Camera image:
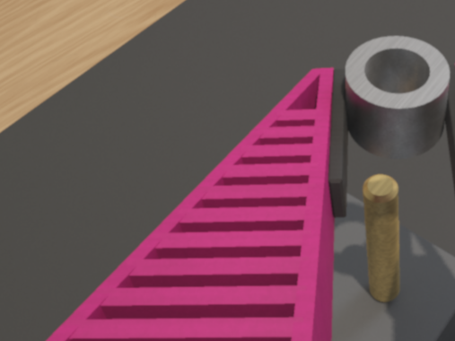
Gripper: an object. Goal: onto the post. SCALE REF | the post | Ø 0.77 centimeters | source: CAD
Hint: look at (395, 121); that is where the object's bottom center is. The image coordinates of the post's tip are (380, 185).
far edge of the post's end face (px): (380, 175)
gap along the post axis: 20 mm
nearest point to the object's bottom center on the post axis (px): (377, 120)
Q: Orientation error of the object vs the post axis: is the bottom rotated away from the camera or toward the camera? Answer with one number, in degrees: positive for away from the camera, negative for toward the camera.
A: +2
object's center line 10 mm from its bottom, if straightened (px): (394, 84)
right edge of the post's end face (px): (393, 185)
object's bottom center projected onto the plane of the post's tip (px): (396, 186)
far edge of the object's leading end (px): (393, 86)
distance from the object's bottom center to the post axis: 4 mm
